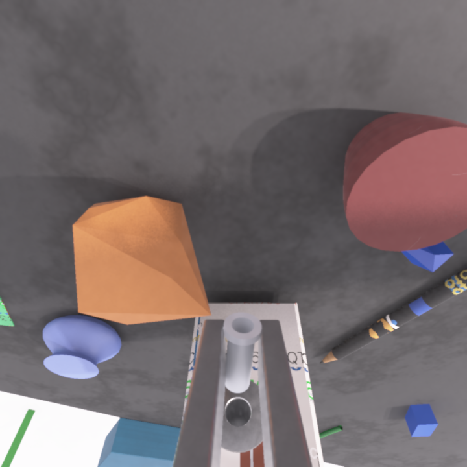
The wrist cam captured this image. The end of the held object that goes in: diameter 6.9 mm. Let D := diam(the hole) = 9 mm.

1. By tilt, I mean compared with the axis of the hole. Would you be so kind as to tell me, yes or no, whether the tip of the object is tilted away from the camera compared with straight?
No
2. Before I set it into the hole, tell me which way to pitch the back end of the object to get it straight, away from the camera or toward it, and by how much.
Toward the camera by 15°
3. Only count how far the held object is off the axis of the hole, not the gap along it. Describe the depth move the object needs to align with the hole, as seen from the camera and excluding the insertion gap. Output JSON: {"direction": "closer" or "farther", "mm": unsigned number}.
{"direction": "farther", "mm": 2.8}
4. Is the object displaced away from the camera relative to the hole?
No
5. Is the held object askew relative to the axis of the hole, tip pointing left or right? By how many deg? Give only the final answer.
5° left
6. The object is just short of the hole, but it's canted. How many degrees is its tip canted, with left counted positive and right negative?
+5°
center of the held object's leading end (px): (237, 381)
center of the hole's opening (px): (238, 411)
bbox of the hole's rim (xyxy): [225, 398, 250, 426]
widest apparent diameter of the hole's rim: 29 px
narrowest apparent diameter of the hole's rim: 26 px
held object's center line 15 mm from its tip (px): (241, 340)
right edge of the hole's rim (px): (251, 411)
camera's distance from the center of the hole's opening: 12.3 cm
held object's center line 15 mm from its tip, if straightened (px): (236, 355)
